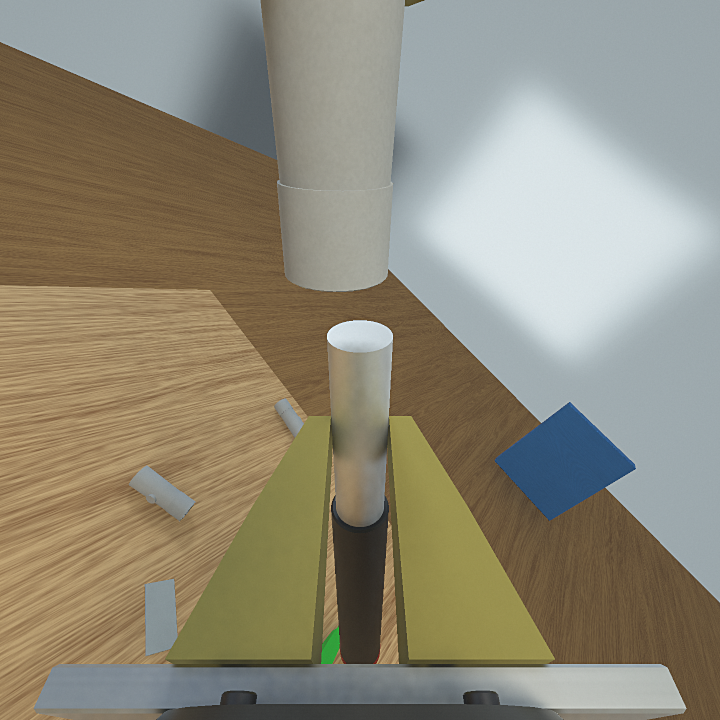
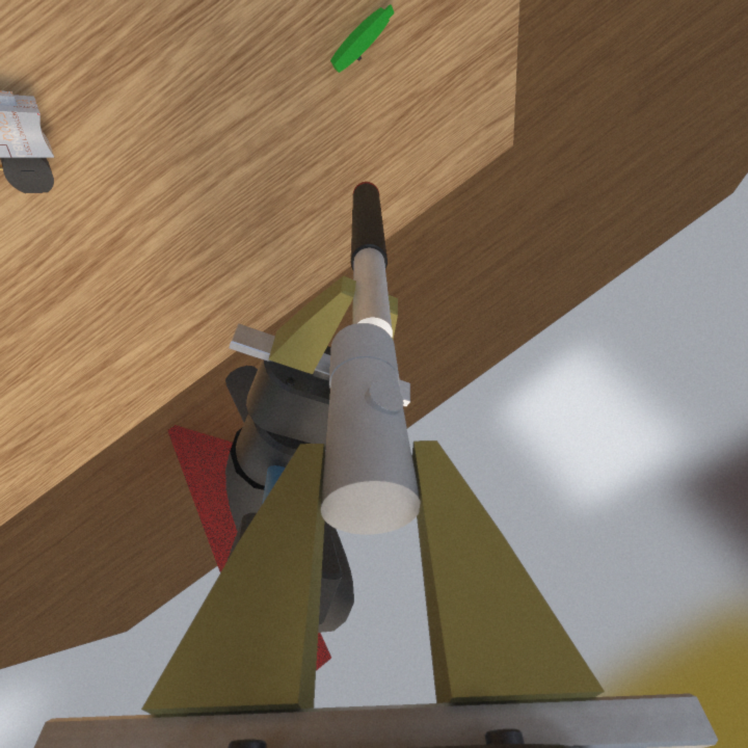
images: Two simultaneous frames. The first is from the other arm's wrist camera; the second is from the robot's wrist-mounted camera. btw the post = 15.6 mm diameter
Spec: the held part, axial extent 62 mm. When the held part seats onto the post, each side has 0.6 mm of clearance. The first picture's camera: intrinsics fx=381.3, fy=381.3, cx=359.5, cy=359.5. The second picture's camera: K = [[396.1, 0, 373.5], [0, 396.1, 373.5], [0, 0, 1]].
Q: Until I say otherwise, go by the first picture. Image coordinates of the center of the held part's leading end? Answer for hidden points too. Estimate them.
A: (336, 273)
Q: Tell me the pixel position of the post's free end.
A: (360, 335)
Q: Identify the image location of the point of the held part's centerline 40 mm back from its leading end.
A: (333, 36)
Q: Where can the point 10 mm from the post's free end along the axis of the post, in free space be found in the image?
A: (360, 295)
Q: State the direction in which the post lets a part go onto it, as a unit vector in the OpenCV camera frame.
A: [0.00, 0.84, 0.54]
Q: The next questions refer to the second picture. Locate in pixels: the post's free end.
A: (372, 334)
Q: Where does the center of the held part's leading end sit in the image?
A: (362, 348)
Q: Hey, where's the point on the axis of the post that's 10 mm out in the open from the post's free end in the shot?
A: (373, 350)
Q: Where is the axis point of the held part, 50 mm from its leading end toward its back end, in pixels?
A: (368, 466)
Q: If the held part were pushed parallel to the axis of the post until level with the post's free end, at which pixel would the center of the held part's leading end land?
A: (362, 326)
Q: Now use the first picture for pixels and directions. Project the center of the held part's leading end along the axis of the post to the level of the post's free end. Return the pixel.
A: (338, 331)
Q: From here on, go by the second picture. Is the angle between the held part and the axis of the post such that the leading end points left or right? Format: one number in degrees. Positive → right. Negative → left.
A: -1.3
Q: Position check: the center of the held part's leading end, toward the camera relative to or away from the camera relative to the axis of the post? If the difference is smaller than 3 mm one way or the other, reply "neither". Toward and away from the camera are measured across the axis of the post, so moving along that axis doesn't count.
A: toward
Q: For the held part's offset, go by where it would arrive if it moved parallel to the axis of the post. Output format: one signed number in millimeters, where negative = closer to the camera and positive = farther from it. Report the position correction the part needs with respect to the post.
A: 4
